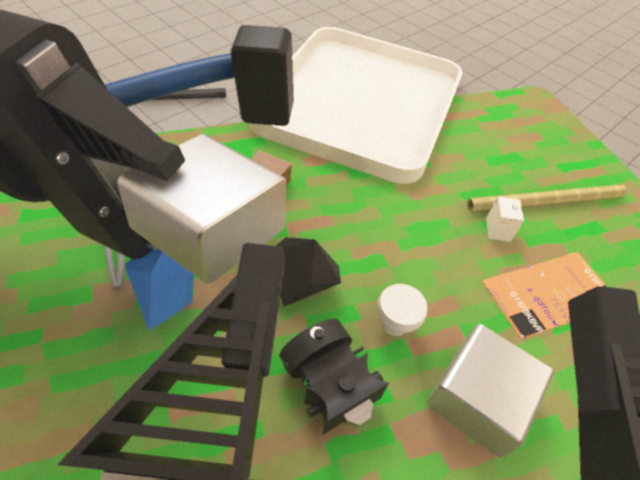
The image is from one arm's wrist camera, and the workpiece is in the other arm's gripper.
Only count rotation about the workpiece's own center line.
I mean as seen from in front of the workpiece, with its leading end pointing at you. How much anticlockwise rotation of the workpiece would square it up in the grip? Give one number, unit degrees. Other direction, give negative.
15
